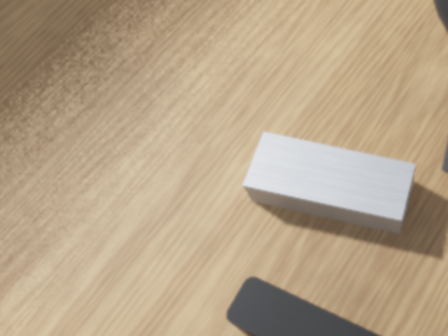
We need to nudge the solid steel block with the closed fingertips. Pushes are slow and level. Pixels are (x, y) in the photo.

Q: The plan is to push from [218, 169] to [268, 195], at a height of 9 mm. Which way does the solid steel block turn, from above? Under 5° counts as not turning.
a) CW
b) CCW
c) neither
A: b

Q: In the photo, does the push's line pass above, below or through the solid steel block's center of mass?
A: Below it

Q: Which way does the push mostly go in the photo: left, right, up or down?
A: right
